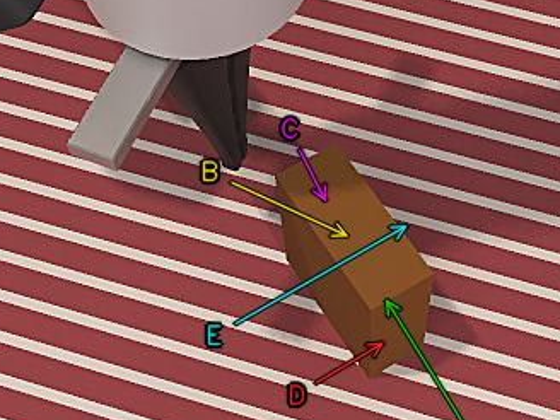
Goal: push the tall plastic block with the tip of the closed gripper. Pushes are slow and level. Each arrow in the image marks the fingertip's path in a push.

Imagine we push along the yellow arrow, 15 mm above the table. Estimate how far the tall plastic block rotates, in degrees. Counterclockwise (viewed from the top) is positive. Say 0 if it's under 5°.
-6
